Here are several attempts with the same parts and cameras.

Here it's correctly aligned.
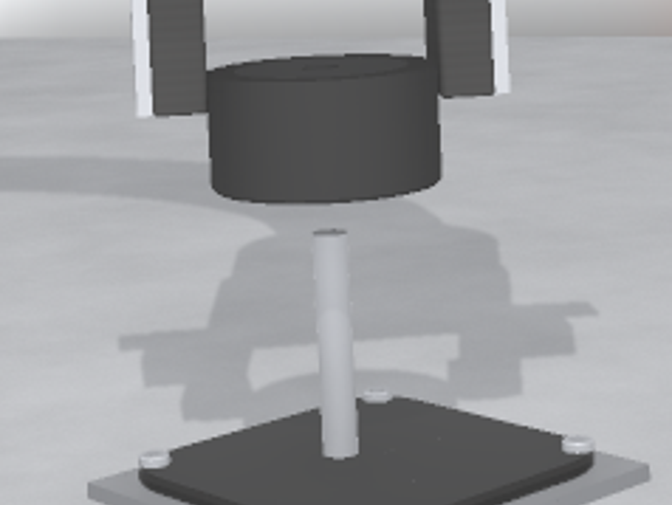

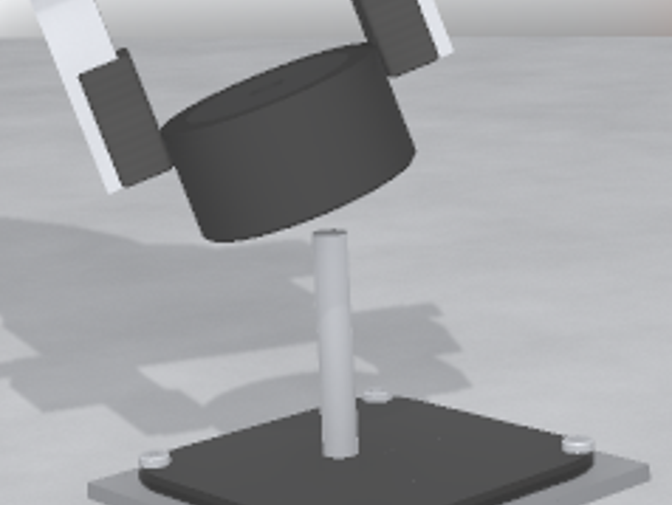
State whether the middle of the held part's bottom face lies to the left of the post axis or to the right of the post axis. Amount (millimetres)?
left, 3.2 mm
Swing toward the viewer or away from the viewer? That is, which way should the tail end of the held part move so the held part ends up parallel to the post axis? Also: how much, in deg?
away, 2°
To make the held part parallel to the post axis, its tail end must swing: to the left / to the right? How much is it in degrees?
right, 19°

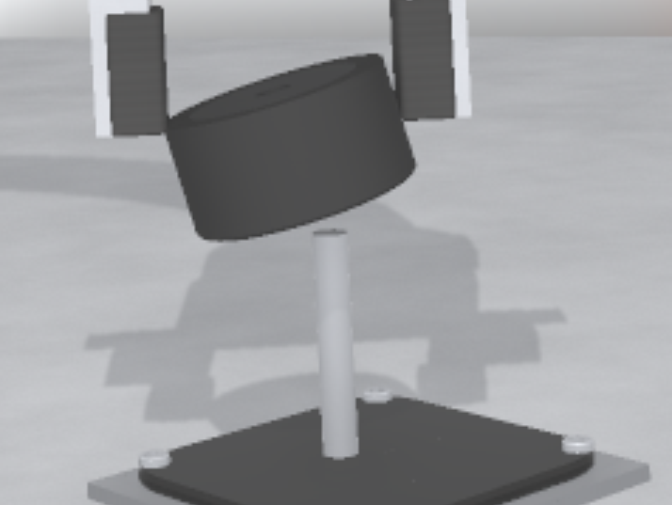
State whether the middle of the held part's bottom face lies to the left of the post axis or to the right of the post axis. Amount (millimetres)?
left, 3.7 mm
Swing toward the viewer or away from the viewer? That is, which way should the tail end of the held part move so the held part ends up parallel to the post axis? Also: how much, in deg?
away, 1°
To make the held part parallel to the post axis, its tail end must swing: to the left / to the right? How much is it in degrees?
right, 14°
